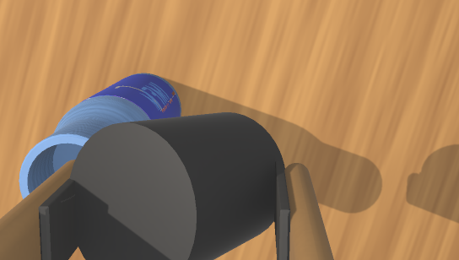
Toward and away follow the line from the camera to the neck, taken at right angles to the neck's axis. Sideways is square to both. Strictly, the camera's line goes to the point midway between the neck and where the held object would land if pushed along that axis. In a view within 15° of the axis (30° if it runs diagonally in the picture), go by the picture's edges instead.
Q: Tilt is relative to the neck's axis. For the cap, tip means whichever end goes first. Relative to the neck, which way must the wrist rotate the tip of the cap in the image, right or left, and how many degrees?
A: Left, 28.9 degrees

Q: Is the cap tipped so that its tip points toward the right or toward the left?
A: Its tip points toward the right.

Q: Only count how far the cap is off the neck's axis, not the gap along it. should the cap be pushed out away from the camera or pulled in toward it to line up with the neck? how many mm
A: pushed out away from the camera, 21.3 mm

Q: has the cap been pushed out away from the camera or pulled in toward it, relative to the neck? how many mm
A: pulled in toward the camera, 21.3 mm

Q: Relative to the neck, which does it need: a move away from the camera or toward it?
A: away

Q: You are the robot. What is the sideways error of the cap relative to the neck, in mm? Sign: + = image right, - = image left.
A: +28.4 mm

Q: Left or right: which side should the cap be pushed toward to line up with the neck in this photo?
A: left
